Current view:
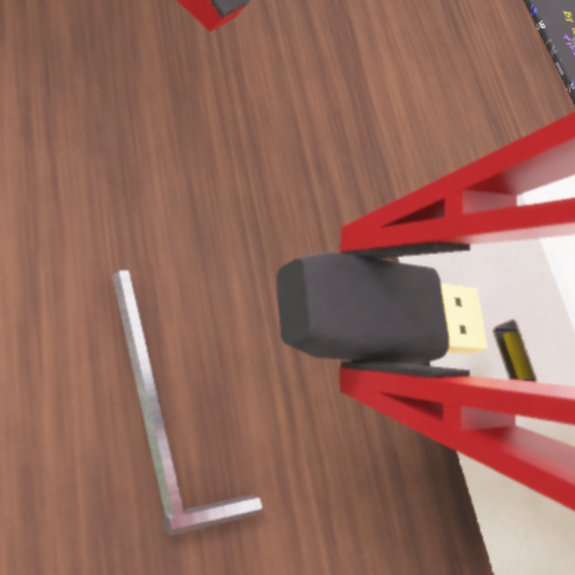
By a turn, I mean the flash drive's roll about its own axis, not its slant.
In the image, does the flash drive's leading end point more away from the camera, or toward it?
away
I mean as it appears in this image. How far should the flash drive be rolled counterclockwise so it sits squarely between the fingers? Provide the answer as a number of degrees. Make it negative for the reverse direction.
-16
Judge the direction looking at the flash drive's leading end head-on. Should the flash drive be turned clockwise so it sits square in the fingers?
no
